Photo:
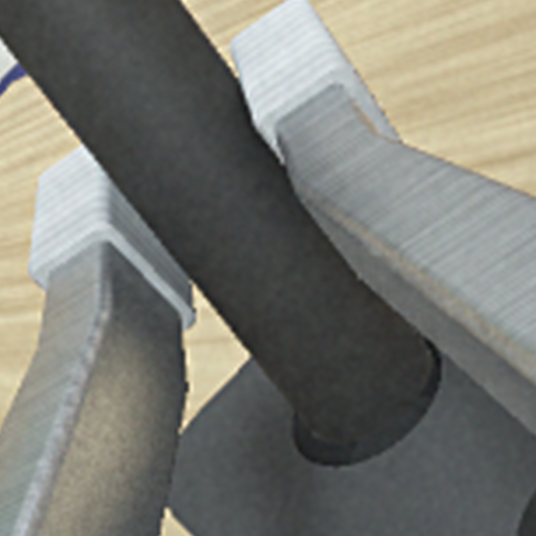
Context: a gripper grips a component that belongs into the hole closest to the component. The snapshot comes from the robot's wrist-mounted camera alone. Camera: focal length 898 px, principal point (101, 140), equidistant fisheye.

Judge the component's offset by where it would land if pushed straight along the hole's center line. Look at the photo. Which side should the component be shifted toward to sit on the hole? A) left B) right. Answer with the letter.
A
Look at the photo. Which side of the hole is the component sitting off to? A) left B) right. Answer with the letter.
B
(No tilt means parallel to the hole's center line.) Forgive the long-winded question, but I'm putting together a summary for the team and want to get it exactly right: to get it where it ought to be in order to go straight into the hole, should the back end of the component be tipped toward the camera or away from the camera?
Toward
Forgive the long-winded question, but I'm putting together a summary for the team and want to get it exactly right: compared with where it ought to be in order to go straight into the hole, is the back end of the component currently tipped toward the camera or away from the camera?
Away
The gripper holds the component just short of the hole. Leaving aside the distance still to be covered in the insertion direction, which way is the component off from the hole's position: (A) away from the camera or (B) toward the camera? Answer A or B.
B
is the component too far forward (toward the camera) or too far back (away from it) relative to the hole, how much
too far forward, 2.1 mm
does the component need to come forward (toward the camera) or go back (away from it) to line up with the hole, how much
back, 2.1 mm
